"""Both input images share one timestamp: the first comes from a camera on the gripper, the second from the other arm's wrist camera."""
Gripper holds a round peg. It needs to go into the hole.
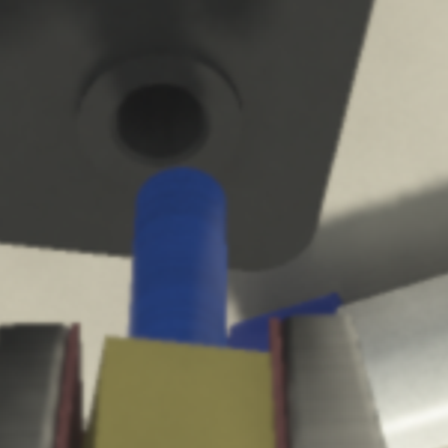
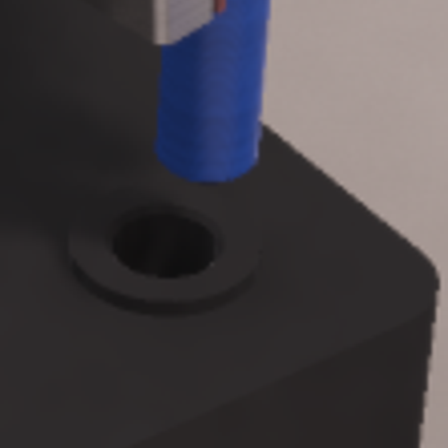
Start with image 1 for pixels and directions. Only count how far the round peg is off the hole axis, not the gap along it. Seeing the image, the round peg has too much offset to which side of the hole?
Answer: The right
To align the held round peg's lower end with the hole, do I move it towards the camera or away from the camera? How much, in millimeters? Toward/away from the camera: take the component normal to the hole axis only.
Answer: 2.2 mm towards
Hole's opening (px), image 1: [160, 124]
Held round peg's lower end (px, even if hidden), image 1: [181, 200]
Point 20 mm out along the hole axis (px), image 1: [155, 251]
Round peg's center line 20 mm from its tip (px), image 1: [176, 347]
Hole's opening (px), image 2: [165, 240]
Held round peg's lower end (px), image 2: [206, 155]
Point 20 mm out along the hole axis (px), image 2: [174, 58]
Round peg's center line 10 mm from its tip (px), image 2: [213, 63]
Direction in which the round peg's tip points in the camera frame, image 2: [0.02, 0.76, 0.65]
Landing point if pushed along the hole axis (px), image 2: [201, 241]
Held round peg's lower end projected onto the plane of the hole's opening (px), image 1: [181, 142]
